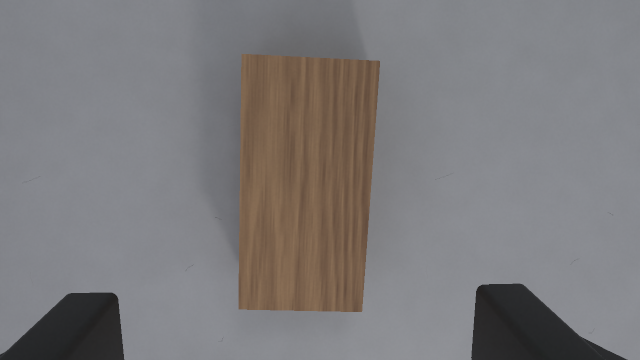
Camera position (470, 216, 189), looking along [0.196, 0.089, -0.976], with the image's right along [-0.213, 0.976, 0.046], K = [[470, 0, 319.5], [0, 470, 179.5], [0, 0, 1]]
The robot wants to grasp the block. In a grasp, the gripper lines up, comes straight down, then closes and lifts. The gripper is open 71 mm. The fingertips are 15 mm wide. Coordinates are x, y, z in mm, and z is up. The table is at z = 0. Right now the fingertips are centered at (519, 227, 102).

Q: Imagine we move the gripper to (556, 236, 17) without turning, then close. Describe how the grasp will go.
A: It's held firmly, and lifts cleanly.
